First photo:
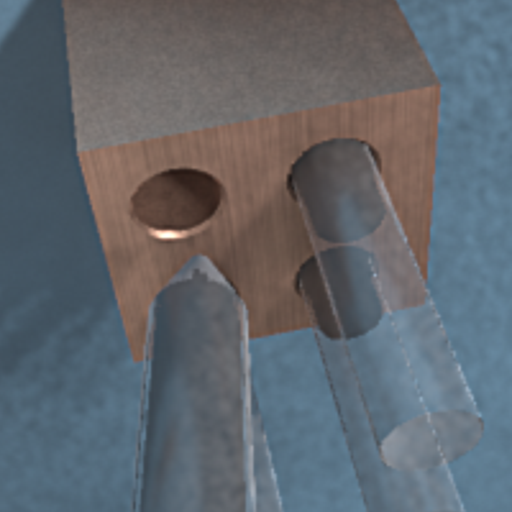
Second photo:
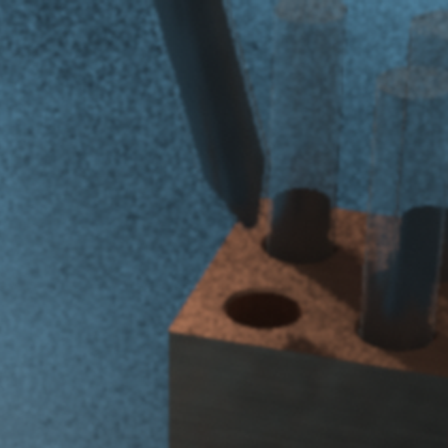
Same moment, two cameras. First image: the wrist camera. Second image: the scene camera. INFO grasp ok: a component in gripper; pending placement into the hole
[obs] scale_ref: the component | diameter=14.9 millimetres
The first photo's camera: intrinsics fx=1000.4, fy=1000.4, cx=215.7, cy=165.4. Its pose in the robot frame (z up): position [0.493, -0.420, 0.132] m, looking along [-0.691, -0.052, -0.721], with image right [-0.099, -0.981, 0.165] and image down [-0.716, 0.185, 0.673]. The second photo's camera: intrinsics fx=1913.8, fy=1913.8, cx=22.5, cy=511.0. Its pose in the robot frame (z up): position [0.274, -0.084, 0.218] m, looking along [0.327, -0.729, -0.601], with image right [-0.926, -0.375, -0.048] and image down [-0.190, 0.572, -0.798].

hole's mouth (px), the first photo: [178, 204]
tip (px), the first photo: [199, 264]
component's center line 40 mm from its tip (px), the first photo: [194, 453]
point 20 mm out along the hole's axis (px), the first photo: [195, 290]
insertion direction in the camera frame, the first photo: [-0.16, -0.67, 0.72]
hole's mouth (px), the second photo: [264, 307]
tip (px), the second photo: [251, 226]
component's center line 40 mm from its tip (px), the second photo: [203, 56]
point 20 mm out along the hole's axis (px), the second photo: [266, 223]
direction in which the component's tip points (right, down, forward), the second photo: [0.30, 0.73, 0.61]
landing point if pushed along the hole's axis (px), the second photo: [249, 301]
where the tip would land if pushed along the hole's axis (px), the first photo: [183, 187]
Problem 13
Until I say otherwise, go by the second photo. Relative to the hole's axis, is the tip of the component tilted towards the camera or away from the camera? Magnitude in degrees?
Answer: away, 4 degrees
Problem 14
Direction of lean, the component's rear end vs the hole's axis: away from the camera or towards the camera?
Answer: towards
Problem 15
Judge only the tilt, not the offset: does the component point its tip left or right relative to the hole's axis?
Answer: right
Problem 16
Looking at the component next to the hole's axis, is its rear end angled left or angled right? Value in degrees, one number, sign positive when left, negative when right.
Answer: +14
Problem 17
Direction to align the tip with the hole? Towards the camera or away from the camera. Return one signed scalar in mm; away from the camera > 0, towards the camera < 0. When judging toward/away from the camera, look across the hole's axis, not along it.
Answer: -2.4
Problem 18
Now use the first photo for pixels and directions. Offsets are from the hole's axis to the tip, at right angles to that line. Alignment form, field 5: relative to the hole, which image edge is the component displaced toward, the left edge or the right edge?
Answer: Right edge
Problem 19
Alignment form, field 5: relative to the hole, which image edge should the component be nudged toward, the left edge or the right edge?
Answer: Left edge
